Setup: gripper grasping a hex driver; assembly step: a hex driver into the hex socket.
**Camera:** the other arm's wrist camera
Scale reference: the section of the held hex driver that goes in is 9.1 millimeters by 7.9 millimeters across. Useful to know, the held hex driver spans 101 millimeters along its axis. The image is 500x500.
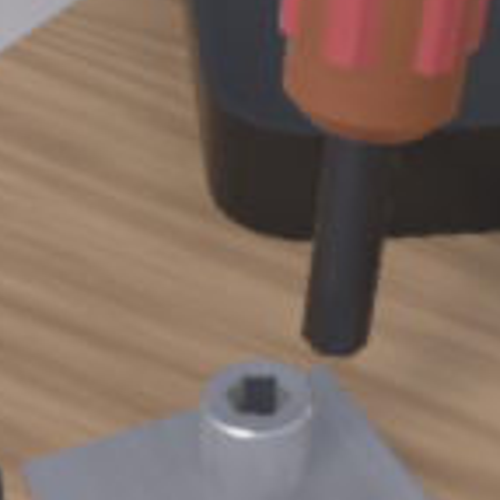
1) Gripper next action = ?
Swing the hex driver's upper end 6 deg to the left and 9 deg toward the viewer, pivoting on its lower end. Move the hex driver 10.4 mm to the left. Then guide it straight in.
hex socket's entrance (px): [257, 395]
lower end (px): [333, 343]
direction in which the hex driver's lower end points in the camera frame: [-0.13, 0.79, 0.61]
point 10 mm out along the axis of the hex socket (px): [256, 339]
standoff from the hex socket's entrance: 9.7 mm
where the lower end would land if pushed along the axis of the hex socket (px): [332, 397]
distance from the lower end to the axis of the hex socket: 10.4 mm
